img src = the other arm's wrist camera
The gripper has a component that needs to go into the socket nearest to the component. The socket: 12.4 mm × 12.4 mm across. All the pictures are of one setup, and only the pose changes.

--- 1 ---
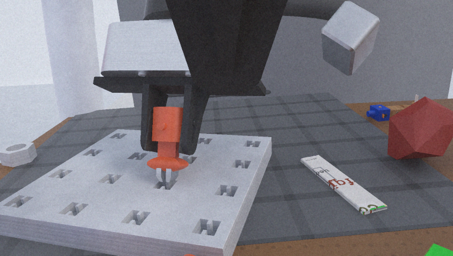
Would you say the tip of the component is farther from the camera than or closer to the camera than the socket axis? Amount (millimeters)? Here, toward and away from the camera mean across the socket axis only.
0 mm
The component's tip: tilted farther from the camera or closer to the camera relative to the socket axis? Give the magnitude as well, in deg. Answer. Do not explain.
Closer, 21°
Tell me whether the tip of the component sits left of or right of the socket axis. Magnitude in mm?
Right, 1 mm
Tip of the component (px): [167, 181]
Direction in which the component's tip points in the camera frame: [-0.04, 1.00, -0.04]

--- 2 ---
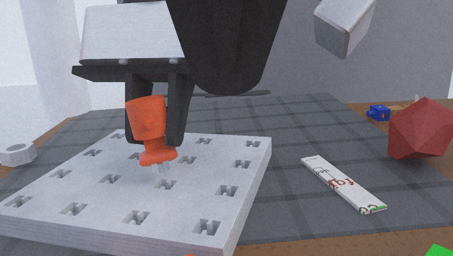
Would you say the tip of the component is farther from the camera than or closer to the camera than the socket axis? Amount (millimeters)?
Closer, 1 mm
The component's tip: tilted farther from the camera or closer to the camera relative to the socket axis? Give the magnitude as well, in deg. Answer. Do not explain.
Closer, 3°
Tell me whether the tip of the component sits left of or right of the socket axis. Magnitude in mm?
Left, 1 mm
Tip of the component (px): [162, 171]
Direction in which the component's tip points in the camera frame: [0.16, 0.93, 0.32]

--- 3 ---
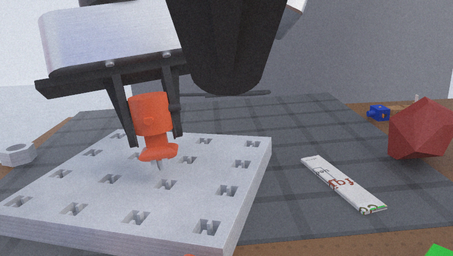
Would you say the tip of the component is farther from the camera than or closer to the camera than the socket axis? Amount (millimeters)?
0 mm
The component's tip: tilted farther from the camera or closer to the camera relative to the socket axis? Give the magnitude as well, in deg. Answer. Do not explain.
Closer, 2°
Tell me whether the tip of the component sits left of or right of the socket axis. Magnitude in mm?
0 mm
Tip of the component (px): [162, 168]
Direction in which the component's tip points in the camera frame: [0.13, 0.94, 0.32]
